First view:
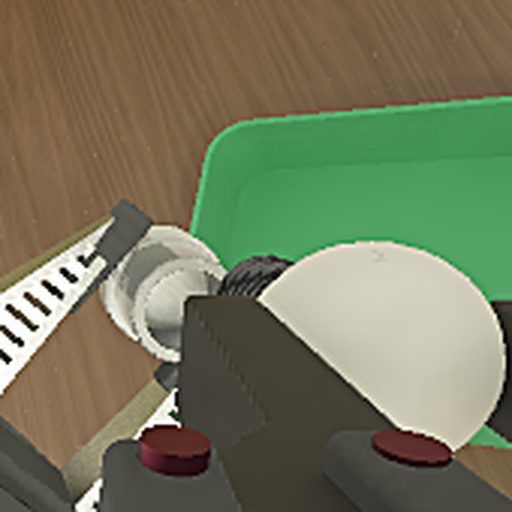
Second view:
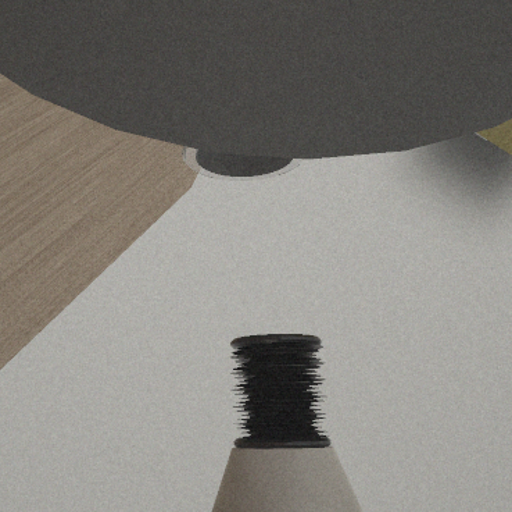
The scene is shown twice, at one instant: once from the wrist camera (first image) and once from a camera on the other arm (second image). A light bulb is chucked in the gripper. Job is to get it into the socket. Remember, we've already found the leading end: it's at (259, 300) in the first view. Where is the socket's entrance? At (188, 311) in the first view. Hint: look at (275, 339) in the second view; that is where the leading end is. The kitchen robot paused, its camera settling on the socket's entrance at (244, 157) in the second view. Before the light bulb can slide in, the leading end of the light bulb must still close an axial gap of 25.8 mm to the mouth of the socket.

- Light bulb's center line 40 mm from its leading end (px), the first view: (418, 382)
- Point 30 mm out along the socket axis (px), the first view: (247, 368)
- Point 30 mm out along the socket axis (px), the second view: (255, 361)
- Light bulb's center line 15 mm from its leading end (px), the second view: (282, 455)
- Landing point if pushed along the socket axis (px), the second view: (264, 178)
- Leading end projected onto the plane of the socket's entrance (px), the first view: (205, 262)

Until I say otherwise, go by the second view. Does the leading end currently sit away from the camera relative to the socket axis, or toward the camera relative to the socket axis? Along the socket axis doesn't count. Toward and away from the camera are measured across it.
Away

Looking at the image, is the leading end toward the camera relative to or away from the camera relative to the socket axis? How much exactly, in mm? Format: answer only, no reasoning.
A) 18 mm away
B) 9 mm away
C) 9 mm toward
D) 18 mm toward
B

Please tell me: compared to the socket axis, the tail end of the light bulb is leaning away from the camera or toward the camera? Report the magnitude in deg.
Away, 4°

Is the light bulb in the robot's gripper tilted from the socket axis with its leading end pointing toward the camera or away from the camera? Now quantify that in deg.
Toward, 4°
